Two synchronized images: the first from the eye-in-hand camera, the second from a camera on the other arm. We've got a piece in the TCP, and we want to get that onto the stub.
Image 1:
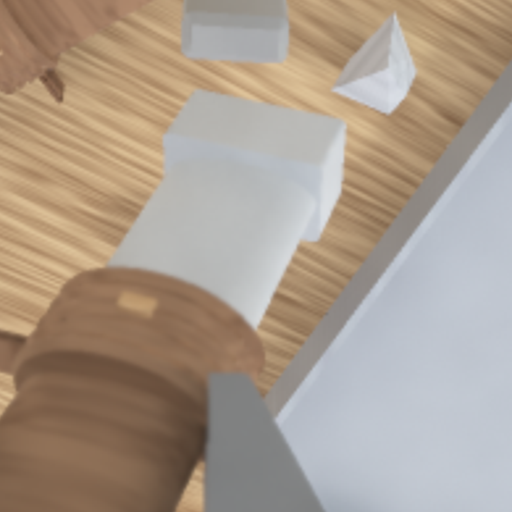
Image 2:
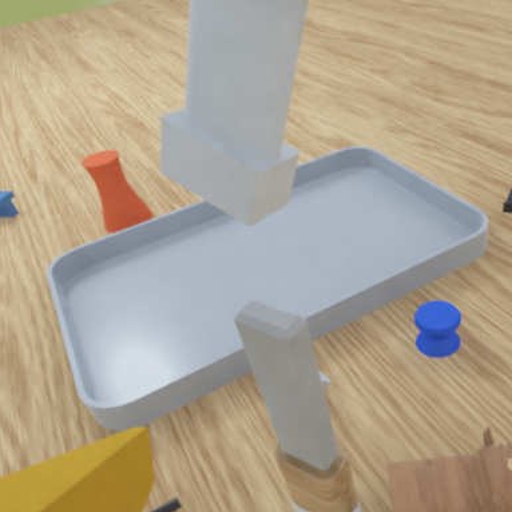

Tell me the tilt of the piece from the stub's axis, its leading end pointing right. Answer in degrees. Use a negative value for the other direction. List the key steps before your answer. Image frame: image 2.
Leading end at (225, 189)
30 mm back along its center line: (243, 28)
If it were straight, that would be at (173, 21)
The difference has a component of 64.2 px right
At about 6.25 px/mm, that's 64.2 / 6.25 = 10.3 mm
Its back end leans asin(10.3 / 30) = 20° that way, so its leading end points left
Answer: -20

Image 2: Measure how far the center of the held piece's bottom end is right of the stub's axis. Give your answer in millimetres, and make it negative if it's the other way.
-0.8

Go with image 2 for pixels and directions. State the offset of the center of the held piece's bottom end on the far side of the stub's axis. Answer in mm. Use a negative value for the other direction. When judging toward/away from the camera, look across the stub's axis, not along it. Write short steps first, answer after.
Image 2: leading end at (225, 189), stub at (268, 314)
Image 1: leading end at (268, 141), stub at (235, 41)
Let g be the gap along the axis, d the offset away from image 2's camera, and s the offset to the right in image 2
s ≈ -0.8 mm
In image 2 it looks 26.3 mm out along the axis: 0.78 g + 0.63 d = 26.3
In image 1 it looks 4.6 mm across the axis (right is positive): 0.72 d - 0.69 s = 4.6
Solving: g = 29.2 mm, d = 5.6 mm
Answer: +5.6

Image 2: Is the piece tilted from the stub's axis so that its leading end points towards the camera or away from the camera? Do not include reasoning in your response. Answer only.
Away
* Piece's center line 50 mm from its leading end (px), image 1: (132, 380)
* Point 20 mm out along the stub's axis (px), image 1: (235, 93)
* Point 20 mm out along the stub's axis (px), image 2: (245, 241)
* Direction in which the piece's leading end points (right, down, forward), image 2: [-0.26, 0.70, 0.67]
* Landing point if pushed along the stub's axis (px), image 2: (260, 300)
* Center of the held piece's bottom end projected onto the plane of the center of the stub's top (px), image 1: (263, 61)
